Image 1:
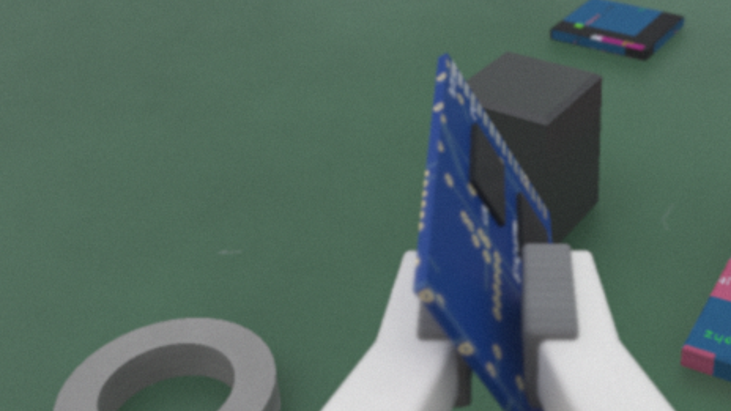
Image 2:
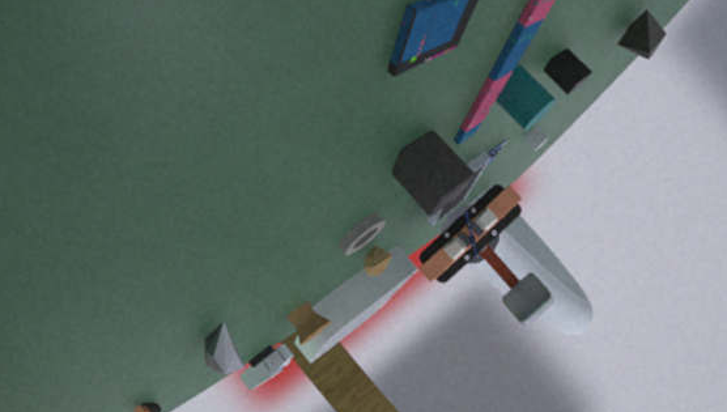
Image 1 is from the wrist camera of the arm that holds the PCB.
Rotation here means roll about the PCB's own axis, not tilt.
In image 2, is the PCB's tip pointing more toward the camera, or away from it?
toward

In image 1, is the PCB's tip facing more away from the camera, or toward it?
away

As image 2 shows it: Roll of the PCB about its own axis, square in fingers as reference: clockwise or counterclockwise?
clockwise
